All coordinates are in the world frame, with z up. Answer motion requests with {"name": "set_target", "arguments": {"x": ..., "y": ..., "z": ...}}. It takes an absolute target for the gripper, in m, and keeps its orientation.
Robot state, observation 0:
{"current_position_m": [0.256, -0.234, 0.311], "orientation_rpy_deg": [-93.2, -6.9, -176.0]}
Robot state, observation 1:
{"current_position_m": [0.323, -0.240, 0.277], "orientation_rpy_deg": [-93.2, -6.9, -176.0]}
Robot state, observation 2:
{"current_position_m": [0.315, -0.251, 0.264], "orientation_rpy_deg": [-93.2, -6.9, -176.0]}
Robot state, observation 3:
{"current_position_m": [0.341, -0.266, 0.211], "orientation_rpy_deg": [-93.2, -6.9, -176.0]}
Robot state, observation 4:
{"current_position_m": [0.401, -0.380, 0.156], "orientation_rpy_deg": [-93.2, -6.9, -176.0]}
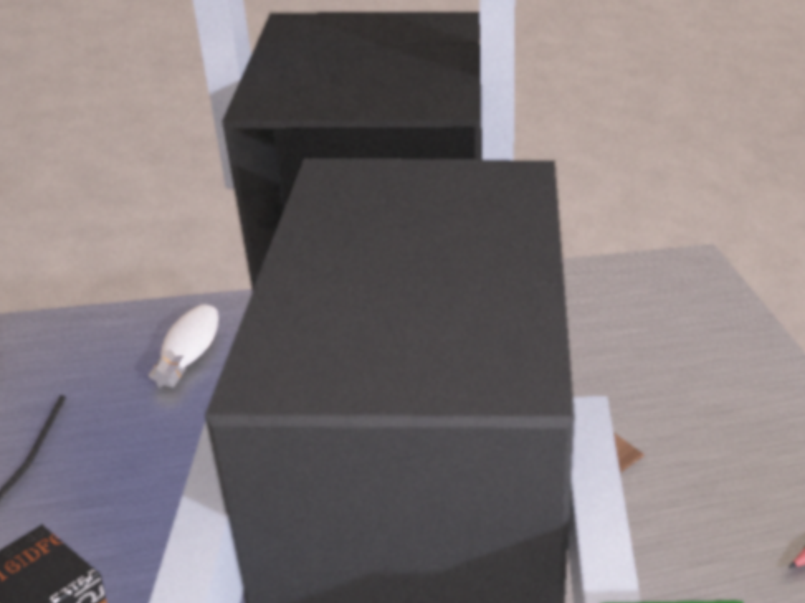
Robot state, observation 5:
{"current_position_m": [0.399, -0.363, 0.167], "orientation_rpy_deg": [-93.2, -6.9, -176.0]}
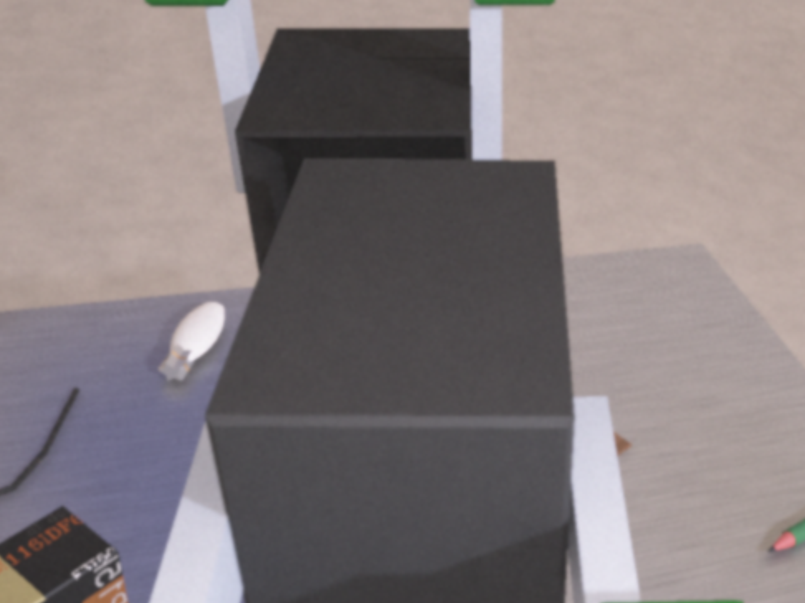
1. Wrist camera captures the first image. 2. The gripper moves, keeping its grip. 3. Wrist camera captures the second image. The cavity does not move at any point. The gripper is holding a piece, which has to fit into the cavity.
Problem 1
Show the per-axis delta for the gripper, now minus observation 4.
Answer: [-0.002, 0.017, 0.011]
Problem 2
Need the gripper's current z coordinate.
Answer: 0.167 m
